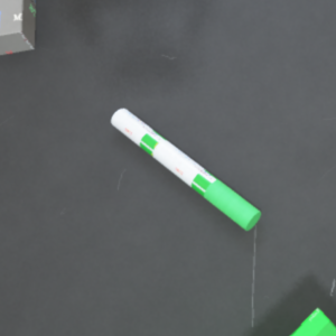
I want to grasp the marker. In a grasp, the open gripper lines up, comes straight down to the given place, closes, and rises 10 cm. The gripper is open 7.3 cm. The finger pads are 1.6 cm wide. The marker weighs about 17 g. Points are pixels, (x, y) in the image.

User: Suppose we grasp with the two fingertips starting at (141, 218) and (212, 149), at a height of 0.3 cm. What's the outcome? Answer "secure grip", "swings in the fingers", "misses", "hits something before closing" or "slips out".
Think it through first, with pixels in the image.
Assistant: Way in: clear.
The fingers overlap it by 1.3 cm from their tips.
Width at the pads: 1.6 cm
Once gripped, the pads press on it head-on.
Weight: about 17 g
Center of mass: (183, 166), 0.5 cm horizontally from the middle of where it's gripped
The pads can hold that.
Answer: secure grip
